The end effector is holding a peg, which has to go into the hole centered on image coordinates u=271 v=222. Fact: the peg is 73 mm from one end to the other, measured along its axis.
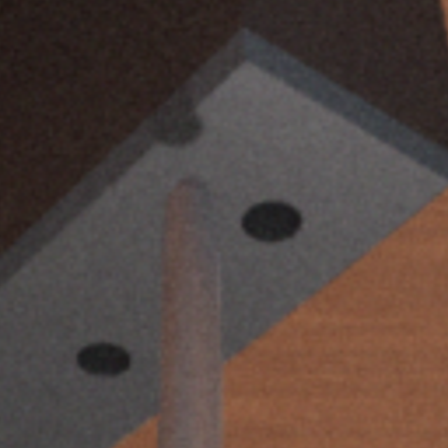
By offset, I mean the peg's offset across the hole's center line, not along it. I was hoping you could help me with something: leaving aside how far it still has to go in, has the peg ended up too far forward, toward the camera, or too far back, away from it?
forward

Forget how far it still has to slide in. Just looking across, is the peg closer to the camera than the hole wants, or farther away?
closer

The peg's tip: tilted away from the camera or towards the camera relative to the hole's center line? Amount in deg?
away, 2 degrees

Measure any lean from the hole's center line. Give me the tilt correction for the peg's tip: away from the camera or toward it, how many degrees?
Toward the camera, 2°
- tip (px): [190, 185]
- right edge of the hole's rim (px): [302, 221]
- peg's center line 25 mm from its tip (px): [190, 399]
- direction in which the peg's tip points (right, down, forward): [0.00, -0.53, 0.85]
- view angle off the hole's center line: 47 degrees
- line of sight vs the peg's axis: 43 degrees
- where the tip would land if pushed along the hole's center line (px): [190, 151]
